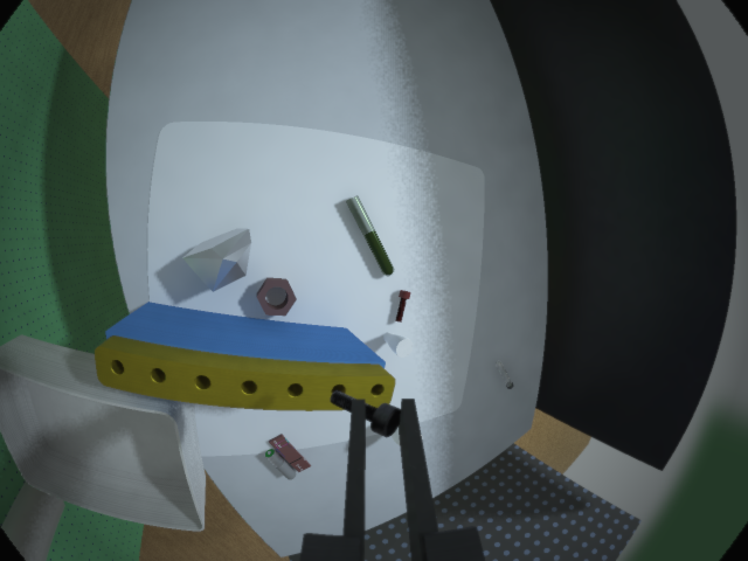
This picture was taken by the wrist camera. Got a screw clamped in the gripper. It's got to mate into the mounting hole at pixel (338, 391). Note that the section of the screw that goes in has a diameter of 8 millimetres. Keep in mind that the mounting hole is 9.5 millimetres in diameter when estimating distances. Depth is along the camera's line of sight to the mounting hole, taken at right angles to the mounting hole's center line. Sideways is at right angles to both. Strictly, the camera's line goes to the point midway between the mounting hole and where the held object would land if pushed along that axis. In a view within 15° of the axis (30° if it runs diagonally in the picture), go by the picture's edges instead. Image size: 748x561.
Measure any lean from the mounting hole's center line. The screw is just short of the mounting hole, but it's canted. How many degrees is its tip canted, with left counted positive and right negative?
+27°
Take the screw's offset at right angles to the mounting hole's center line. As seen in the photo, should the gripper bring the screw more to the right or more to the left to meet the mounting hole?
It should bring it more to the right.
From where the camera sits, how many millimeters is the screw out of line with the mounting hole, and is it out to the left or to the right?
3.7 mm, to the left
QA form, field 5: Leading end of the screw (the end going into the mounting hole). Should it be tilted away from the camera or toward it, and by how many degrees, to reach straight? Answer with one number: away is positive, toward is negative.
15°
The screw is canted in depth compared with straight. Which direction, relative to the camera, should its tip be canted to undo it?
Away from the camera
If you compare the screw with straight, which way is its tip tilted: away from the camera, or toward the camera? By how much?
Toward the camera, 15 degrees
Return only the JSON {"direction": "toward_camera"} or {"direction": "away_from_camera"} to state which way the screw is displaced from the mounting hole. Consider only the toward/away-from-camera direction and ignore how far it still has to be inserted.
{"direction": "toward_camera"}
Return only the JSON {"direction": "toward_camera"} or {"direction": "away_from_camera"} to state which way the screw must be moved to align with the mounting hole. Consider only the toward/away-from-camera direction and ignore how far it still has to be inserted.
{"direction": "away_from_camera"}
